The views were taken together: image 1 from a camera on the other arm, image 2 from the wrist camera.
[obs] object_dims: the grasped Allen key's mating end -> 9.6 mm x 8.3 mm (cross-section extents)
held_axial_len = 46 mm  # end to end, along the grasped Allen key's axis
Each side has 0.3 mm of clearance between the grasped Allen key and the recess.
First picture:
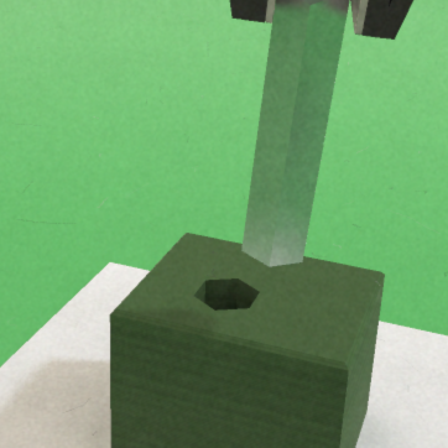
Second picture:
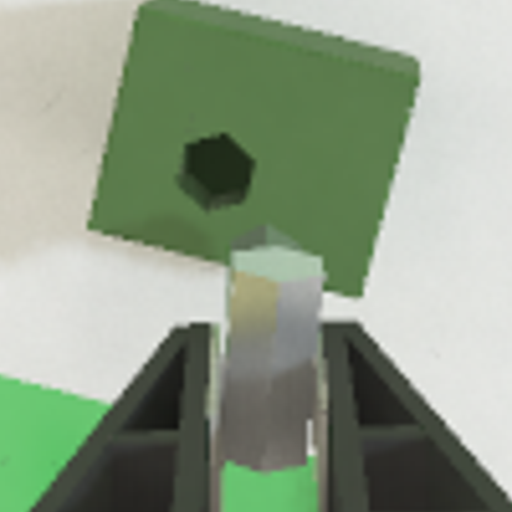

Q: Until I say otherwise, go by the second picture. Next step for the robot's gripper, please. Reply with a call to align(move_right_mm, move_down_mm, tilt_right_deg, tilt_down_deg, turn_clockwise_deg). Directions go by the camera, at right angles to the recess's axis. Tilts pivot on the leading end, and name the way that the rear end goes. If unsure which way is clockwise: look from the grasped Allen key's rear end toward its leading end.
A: align(-6.8, -8.3, -4, -8, 10)
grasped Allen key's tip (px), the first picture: [273, 249]
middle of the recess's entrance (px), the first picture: [226, 293]
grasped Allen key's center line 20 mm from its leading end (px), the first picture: [294, 120]
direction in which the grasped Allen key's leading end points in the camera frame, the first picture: [-0.11, 0.86, 0.50]
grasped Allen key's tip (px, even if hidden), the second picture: [263, 260]
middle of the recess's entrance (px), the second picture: [215, 172]
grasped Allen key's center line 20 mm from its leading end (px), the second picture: [265, 323]
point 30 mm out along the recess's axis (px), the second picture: [190, 216]
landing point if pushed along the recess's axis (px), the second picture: [270, 240]
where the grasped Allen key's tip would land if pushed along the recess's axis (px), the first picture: [268, 327]
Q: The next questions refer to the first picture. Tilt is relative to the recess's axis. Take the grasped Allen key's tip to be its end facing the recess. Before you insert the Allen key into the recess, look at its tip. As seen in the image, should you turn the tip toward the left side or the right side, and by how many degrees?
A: The right side, 4 degrees
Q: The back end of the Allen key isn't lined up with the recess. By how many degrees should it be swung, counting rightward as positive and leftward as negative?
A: -4°
